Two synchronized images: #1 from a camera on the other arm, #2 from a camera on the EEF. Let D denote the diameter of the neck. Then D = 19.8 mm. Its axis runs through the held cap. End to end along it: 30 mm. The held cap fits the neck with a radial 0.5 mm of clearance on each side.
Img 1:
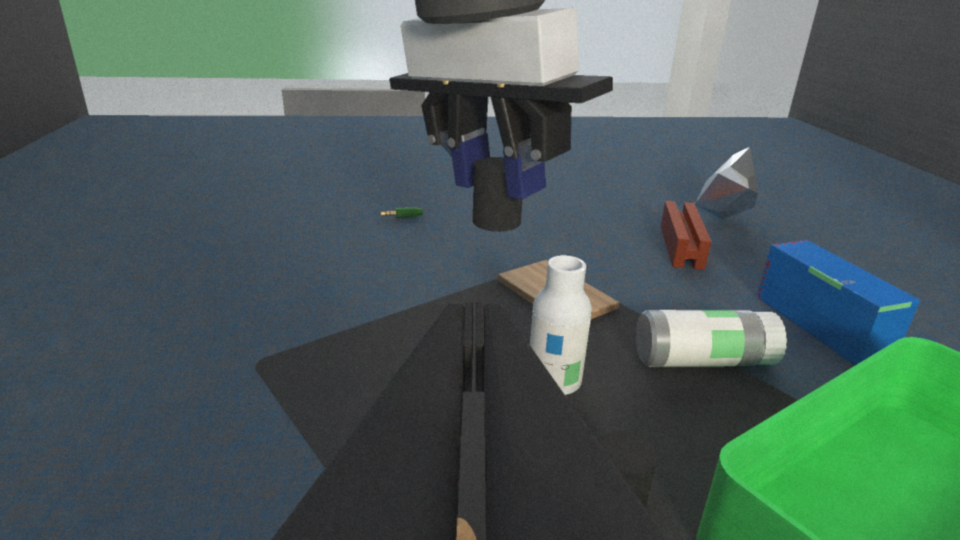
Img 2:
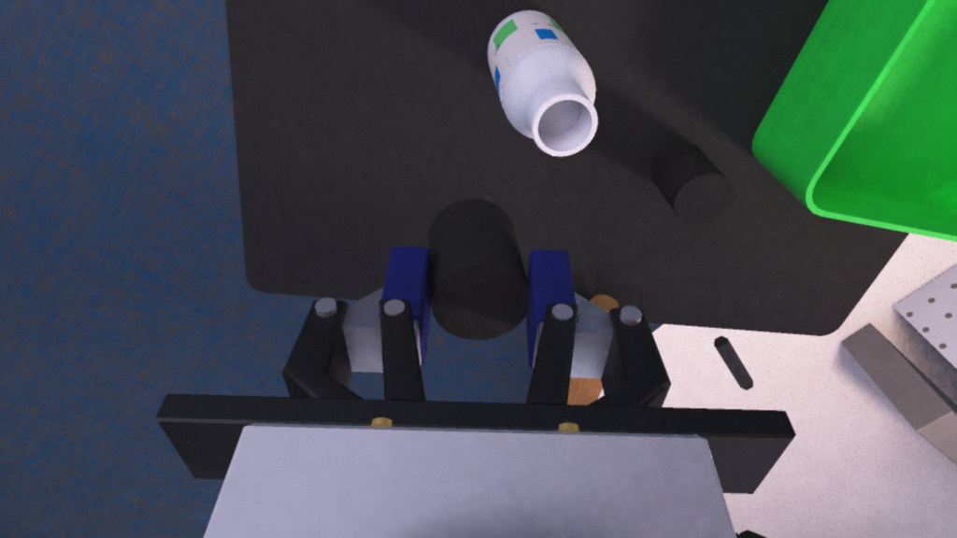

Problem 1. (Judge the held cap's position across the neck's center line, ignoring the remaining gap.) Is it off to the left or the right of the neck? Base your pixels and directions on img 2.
left

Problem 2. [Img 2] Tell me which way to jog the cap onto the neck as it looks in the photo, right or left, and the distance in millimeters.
Right, 35.2 millimeters

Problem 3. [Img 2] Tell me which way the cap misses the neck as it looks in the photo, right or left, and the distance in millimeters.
Left, 35.2 millimeters

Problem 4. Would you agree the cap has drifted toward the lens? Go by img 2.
No

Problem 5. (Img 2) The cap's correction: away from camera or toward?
Toward the camera.
